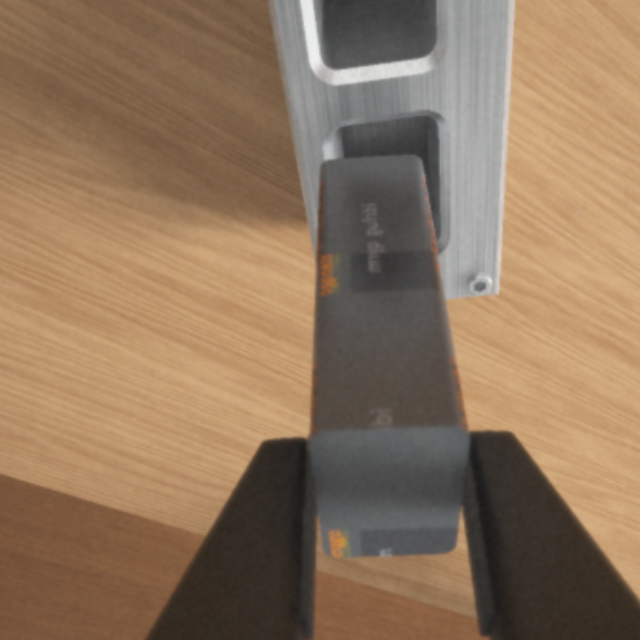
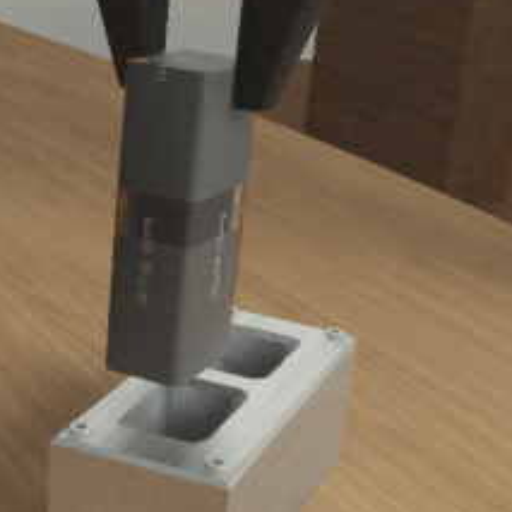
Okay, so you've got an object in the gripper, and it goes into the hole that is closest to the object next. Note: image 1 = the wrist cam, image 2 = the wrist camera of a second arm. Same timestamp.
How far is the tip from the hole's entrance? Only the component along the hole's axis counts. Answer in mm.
11.7 mm

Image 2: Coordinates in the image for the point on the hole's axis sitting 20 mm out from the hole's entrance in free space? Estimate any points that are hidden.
[186, 332]

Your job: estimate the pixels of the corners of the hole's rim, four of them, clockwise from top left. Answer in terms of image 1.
[329, 132], [439, 117], [442, 249], [347, 260]

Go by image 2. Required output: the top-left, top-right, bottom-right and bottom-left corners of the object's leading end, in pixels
[101, 367], [159, 332], [231, 351], [177, 389]

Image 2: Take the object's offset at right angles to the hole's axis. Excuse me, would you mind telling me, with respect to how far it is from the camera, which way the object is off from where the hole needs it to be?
Too far from the camera

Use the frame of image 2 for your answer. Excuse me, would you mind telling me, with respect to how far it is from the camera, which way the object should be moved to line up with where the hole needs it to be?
Nearer the camera

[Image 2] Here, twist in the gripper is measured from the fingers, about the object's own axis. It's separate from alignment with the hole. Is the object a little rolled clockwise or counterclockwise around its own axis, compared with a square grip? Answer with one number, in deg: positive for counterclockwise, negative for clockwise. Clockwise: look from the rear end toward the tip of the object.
0.0

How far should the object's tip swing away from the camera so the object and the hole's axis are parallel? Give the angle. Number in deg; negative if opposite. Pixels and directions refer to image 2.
0.6

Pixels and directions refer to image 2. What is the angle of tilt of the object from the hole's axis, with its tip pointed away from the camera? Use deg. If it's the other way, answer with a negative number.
-0.6

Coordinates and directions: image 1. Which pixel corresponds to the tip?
[372, 223]

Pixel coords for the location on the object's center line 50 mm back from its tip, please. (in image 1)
[381, 379]

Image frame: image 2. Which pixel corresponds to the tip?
[168, 359]

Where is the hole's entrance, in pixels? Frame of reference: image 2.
[180, 405]

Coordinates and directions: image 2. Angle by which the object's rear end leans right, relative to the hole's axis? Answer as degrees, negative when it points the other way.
0.6

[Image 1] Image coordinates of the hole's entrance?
[389, 194]

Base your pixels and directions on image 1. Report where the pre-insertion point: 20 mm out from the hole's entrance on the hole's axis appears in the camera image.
[393, 243]

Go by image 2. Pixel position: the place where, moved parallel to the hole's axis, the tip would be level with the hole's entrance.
[165, 400]

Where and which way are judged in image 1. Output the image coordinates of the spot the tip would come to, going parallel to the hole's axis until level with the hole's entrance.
[370, 196]

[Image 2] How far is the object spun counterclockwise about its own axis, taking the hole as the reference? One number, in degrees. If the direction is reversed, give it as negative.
-4.2

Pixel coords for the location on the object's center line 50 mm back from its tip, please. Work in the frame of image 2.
[186, 166]

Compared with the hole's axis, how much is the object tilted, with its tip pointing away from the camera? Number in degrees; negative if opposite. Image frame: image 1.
0.8
